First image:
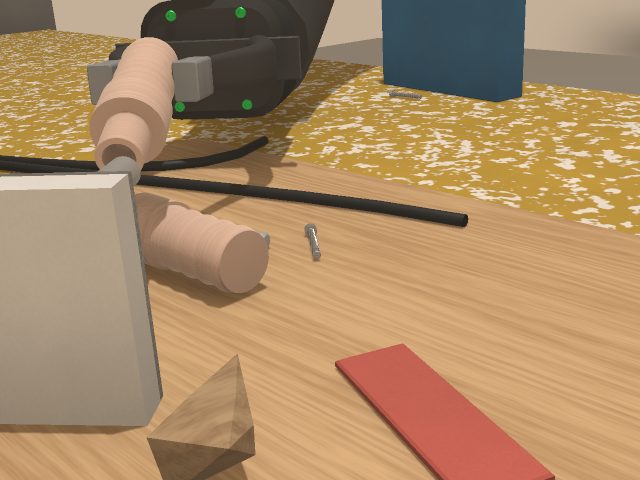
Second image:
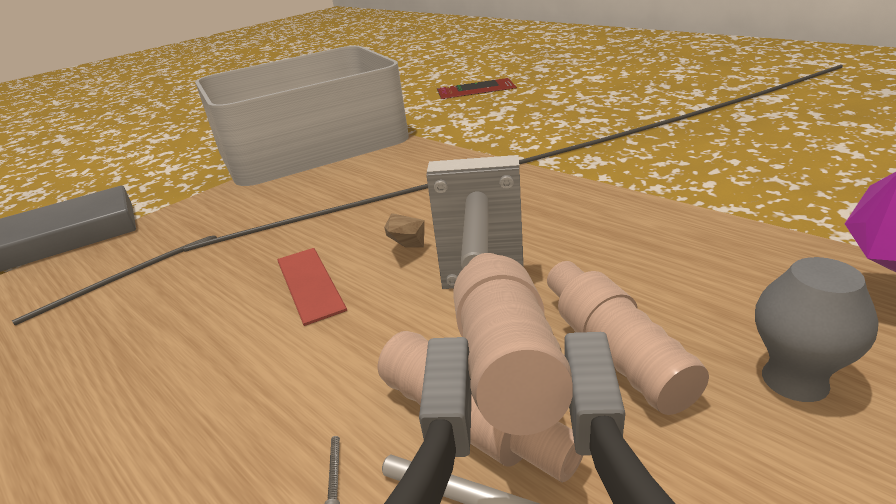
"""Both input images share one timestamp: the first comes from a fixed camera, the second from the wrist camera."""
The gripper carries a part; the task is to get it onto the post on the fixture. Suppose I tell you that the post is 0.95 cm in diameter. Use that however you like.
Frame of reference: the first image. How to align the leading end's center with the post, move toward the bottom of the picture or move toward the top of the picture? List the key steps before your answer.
Leading end at (119, 158), post at (125, 171)
Gap along the axis ≈ 8.4 mm
Pushed straight on, it lands at (109, 166)
Its miss has a component of 4.5 px toward the top of the picture
Scale that way ≈ 3.33 px/mm
Offset = 4.5 / 3.33 = 1.4 mm
So: down
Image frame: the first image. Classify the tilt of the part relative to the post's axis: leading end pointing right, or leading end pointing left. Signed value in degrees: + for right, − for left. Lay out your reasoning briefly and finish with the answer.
Leading end at (119, 158)
50 mm back along its center line: (142, 89)
If it were straight, that would be at (165, 122)
The difference has a component of 19.2 px left
At about 2.73 px/mm, that's 19.2 / 2.73 = 7.0 mm
Its tail end leans asin(7.0 / 50) = 8° that way, so its leading end points right
So: +8
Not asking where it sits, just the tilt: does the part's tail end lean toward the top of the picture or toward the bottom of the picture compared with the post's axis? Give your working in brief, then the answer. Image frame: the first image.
Leading end at (119, 158)
50 mm back along its center line: (142, 89)
If it were straight, that would be at (165, 122)
The difference has a component of 33.6 px toward the top of the picture
At about 2.79 px/mm, that's 33.6 / 2.79 = 12.0 mm
Its tail end leans asin(12.0 / 50) = 14° that way, so its leading end points toward the bottom of the picture
So: up
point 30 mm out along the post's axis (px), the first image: (155, 146)
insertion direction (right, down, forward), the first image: [-0.10, 0.36, -0.93]
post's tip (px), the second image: (474, 264)
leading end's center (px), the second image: (487, 273)
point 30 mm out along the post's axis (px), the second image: (471, 319)
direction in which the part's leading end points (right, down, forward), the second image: [-0.04, -0.30, 0.95]
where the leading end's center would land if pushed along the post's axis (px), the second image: (487, 259)
